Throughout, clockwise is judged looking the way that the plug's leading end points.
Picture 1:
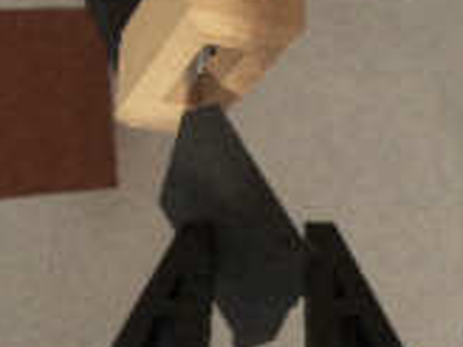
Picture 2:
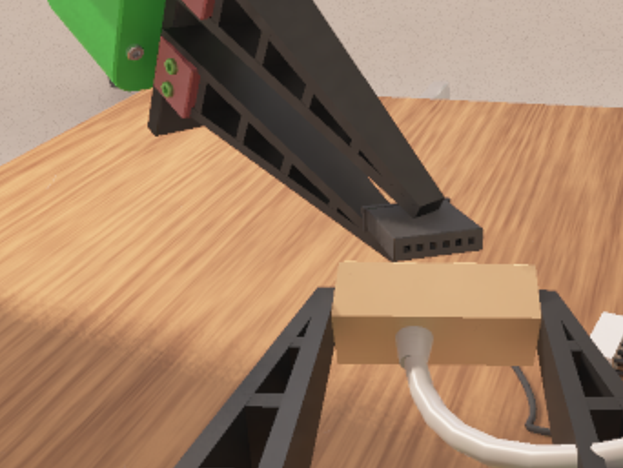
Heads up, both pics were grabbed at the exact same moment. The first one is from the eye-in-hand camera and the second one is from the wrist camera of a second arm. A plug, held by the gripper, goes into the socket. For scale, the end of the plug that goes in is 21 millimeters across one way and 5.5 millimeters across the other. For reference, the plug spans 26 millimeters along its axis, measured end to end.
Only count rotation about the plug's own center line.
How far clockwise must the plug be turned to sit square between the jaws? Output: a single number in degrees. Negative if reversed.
-14.4
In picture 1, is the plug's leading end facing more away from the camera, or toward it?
Away
